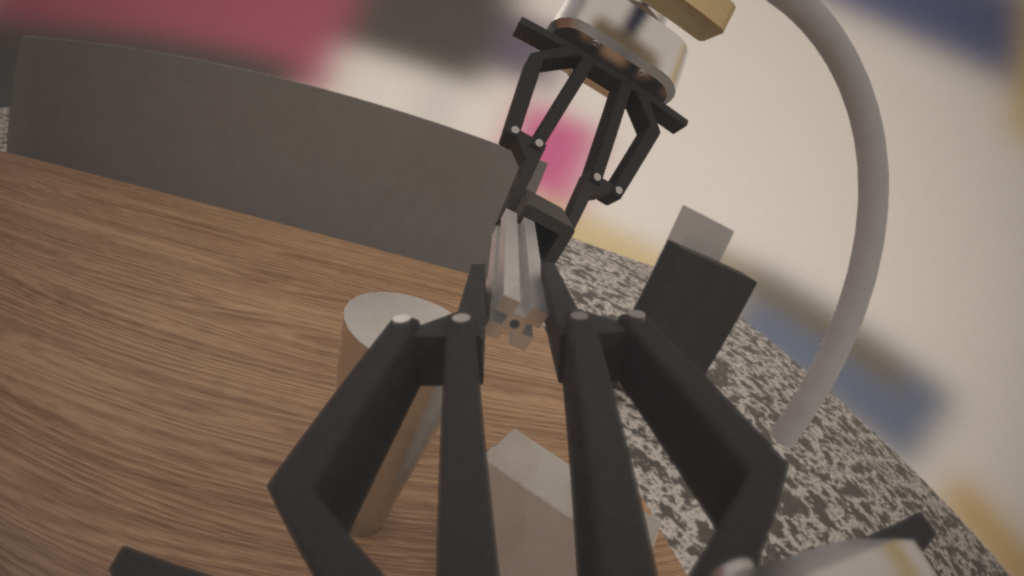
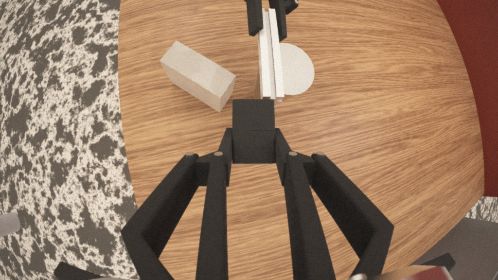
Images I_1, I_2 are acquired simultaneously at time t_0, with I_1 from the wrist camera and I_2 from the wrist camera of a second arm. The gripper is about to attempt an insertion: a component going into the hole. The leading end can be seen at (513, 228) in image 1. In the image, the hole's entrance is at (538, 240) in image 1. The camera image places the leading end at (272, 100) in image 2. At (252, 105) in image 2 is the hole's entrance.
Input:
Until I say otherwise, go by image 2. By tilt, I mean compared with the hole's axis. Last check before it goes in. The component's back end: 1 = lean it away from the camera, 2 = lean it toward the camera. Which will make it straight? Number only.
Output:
2
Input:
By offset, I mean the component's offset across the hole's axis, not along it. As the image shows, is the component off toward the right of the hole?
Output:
Yes
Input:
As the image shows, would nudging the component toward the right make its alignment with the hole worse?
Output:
Yes
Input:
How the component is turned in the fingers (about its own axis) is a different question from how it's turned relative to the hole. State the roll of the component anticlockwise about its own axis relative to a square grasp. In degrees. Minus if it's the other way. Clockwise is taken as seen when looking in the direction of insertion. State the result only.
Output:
-27
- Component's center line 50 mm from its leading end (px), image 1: (513, 272)
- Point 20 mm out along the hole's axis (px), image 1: (541, 254)
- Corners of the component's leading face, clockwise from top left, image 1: (506, 208), (534, 222), (519, 247), (492, 234)
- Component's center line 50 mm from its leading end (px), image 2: (268, 44)
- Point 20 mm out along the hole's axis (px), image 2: (252, 79)
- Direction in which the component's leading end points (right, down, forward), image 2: [0.02, 0.98, -0.18]
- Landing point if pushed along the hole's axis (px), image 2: (272, 105)
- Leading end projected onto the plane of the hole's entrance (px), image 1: (513, 226)
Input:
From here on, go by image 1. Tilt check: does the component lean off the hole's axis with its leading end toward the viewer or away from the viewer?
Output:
Toward
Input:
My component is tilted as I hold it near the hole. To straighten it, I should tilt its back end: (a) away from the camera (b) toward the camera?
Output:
b
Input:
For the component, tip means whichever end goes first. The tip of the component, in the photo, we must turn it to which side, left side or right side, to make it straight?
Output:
left
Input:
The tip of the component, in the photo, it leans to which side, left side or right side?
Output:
right
